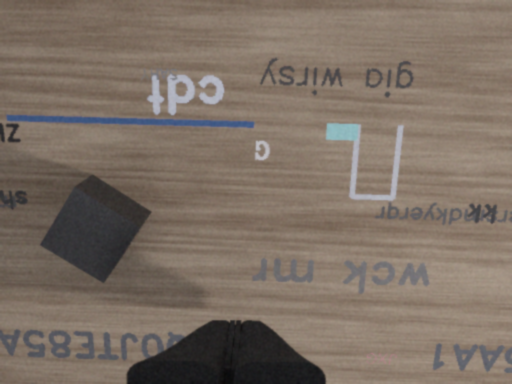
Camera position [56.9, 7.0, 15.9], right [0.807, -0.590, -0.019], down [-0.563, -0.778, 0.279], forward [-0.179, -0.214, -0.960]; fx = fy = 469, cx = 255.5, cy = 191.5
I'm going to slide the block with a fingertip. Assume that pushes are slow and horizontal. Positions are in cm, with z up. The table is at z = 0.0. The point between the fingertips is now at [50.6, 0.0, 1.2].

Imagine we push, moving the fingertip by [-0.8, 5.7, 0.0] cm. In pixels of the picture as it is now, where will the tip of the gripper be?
[114, 219]

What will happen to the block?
It slides, and turns counterclockwise by about 25° (seen from above).
